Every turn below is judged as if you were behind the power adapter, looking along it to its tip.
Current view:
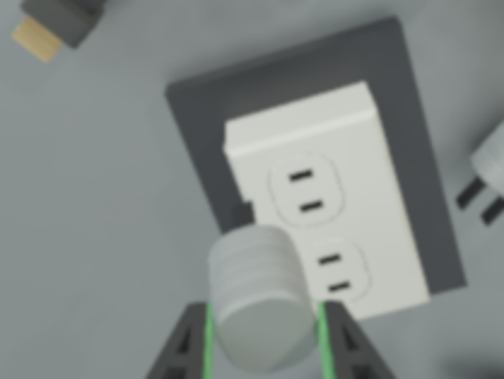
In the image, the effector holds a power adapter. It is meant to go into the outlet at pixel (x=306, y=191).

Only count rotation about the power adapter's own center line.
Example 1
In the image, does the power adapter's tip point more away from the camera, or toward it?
Away
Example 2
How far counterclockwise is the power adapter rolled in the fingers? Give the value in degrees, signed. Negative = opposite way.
19
